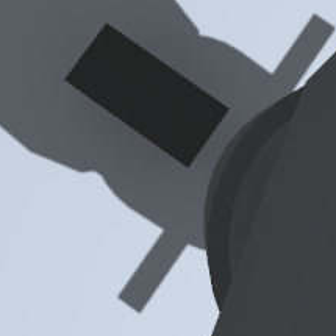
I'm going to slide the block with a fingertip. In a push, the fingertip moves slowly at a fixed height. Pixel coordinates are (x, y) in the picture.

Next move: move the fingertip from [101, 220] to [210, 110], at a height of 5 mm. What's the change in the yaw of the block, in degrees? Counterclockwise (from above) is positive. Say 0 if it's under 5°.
56
